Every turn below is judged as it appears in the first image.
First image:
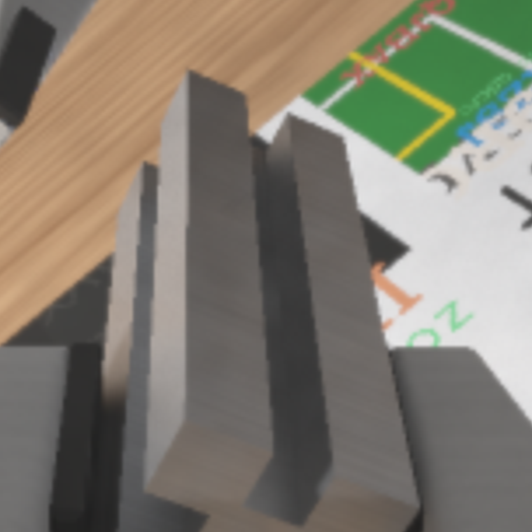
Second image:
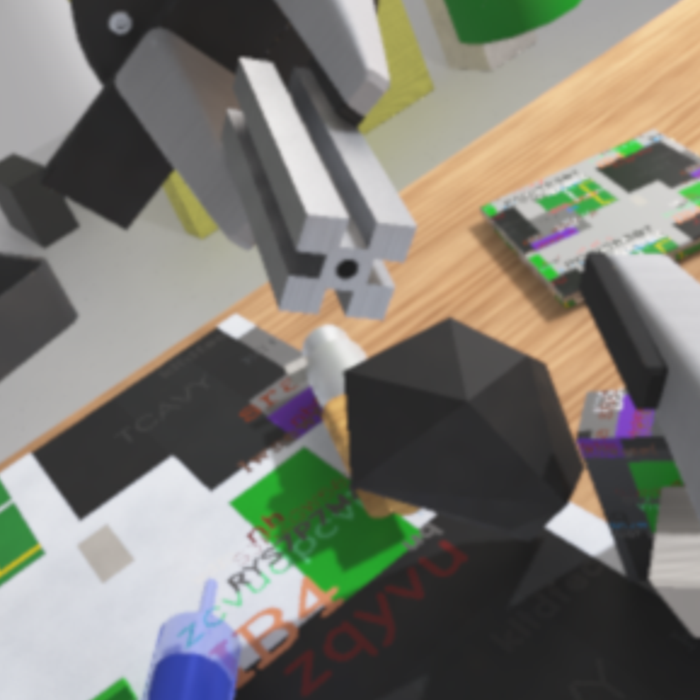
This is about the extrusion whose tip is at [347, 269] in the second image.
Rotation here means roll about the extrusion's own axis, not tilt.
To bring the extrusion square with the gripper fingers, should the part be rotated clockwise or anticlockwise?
Anticlockwise
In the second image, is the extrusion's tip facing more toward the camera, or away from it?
Toward
